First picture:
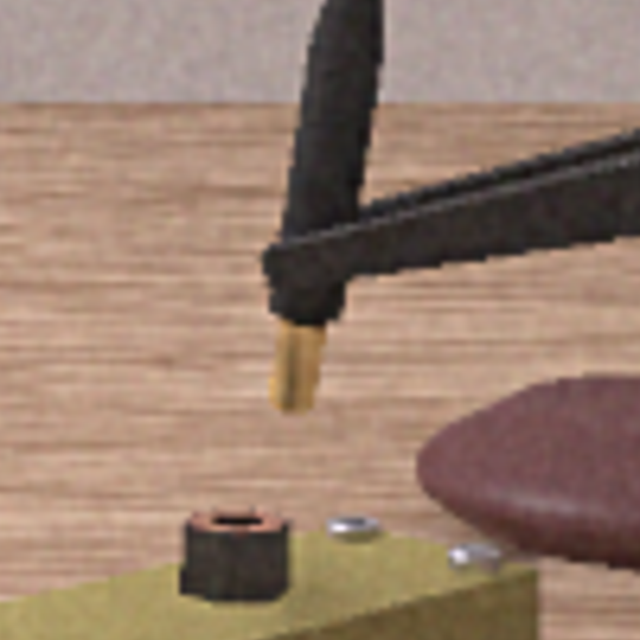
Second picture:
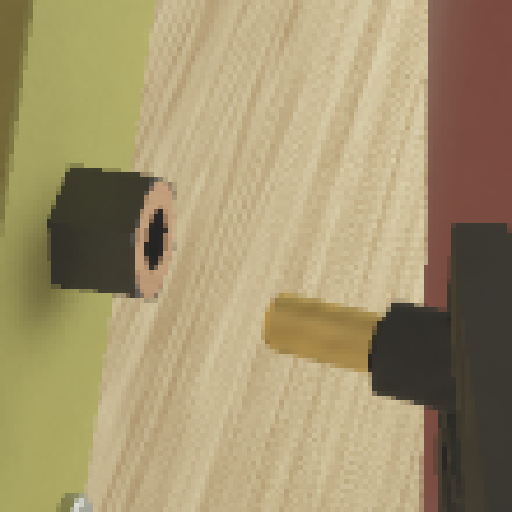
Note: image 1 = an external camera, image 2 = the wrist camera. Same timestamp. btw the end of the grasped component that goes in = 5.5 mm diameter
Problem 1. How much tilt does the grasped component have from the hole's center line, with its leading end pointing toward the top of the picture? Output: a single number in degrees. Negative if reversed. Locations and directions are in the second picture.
+4.6
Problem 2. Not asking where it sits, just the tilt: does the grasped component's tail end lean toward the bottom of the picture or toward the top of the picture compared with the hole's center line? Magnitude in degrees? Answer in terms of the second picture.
Down, 4.6°
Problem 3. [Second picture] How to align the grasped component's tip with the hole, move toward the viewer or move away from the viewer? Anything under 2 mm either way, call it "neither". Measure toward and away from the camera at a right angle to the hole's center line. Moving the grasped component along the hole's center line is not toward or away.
Away
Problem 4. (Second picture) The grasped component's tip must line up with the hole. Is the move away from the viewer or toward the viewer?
Away
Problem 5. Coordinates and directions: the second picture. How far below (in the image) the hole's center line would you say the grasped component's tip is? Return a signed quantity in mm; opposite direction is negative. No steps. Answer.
+5.7
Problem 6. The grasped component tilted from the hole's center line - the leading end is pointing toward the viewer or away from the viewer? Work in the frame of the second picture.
Away
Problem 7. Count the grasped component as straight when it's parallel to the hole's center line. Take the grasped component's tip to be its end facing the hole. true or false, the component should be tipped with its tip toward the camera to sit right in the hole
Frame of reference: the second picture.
true
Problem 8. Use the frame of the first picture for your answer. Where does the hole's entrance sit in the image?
(236, 521)
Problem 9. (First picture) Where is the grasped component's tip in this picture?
(290, 409)
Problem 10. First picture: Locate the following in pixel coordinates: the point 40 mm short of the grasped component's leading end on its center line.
(344, 64)
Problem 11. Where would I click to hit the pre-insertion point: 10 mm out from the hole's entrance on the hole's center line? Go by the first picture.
(237, 434)
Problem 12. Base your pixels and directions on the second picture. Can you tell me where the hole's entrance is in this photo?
(155, 239)
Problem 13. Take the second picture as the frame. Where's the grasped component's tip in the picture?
(271, 319)
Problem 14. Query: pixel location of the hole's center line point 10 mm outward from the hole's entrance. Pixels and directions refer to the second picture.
(259, 254)
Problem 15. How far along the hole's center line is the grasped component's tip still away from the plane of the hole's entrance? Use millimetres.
12.6 mm
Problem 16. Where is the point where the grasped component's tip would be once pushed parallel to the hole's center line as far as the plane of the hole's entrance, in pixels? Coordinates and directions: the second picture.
(137, 300)
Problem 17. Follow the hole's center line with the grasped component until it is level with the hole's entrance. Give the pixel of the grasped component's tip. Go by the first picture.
(288, 517)
